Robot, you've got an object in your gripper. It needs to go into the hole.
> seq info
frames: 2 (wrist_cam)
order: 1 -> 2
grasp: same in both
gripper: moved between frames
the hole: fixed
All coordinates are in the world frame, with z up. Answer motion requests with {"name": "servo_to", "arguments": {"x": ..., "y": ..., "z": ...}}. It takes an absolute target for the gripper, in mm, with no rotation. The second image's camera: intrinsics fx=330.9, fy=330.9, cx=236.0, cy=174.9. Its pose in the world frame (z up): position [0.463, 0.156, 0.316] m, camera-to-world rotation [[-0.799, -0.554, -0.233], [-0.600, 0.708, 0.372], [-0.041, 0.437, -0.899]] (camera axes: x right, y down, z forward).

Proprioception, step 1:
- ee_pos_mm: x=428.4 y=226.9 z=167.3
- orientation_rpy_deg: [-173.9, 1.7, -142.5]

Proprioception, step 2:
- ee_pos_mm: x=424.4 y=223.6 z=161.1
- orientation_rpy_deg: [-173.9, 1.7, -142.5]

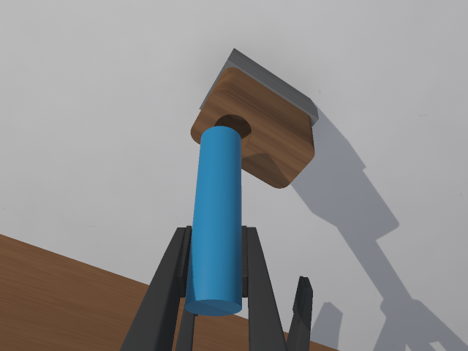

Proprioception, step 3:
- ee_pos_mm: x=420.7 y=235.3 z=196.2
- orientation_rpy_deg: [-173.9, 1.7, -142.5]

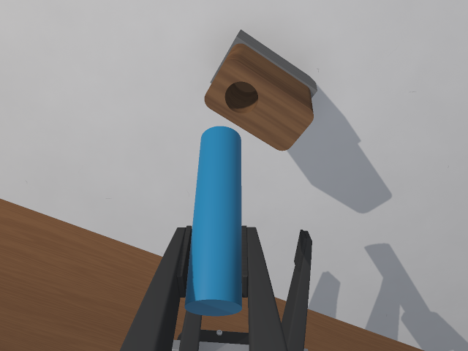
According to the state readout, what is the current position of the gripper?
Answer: x=420.7 y=235.3 z=196.2
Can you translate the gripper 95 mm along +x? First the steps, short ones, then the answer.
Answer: Now at x=420.7 y=235.3 z=196.2
Move by x=95.0 y=0.0 z=0.0
x: 420.7 + 95.0 = 515.7
y: 235.3 + 0.0 = 235.3
z: 196.2 + 0.0 = 196.2
Answer: {"name": "servo_to", "arguments": {"x": 515.7, "y": 235.3, "z": 196.2}}
